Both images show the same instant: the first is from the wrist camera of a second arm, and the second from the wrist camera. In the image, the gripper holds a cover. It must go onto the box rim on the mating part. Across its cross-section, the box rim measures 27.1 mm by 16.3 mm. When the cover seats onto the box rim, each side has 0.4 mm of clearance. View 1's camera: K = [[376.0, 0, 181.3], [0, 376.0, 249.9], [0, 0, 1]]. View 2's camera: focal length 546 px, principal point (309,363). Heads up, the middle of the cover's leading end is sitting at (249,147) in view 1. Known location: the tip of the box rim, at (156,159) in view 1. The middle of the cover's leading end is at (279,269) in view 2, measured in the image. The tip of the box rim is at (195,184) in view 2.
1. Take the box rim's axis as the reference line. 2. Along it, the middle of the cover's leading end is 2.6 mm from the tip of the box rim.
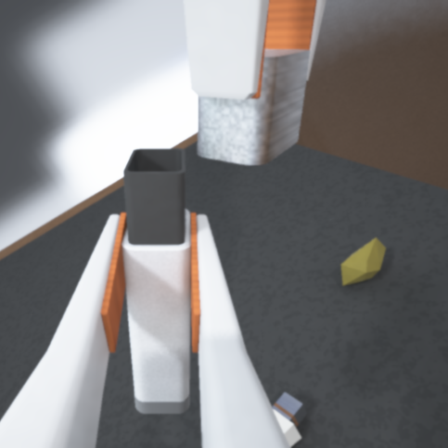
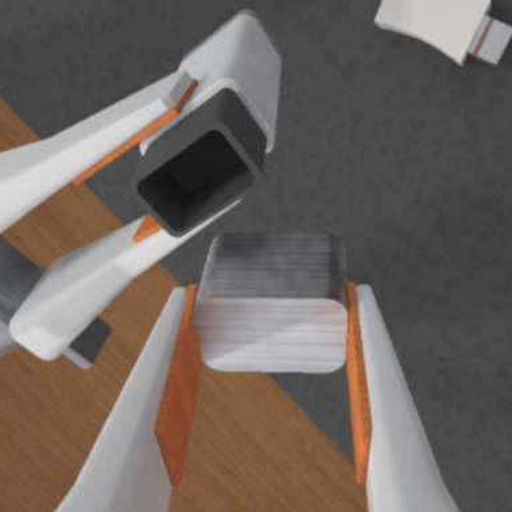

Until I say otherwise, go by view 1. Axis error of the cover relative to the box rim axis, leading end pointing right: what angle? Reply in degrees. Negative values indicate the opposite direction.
1
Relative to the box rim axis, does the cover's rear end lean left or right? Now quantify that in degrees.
Left, 1 degree
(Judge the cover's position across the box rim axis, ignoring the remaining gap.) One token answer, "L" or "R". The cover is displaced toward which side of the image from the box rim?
R
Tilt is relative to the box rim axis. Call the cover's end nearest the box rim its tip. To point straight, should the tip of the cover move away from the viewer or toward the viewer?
toward
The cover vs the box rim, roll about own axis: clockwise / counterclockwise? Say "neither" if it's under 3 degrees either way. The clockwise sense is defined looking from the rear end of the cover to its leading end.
Clockwise
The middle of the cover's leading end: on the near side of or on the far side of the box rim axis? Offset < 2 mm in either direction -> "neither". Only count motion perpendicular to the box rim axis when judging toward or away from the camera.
Far side
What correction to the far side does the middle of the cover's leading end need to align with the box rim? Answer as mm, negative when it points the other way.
-5.0
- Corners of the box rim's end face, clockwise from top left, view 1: (133,148), (184,148), (185,173), (121,173)
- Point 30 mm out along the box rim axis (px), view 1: (152,39)
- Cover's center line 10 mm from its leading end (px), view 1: (252,111)
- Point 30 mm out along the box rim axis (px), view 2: (172,261)
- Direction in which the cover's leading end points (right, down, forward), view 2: [0.03, -0.70, 0.71]
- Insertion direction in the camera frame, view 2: [-0.01, -0.70, 0.72]
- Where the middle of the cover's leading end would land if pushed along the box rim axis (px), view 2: (279,263)
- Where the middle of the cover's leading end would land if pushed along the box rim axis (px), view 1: (248,156)
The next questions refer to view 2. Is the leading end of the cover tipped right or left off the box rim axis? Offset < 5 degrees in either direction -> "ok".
ok
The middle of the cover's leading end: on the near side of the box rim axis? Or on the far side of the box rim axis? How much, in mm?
Far side, 16.2 mm
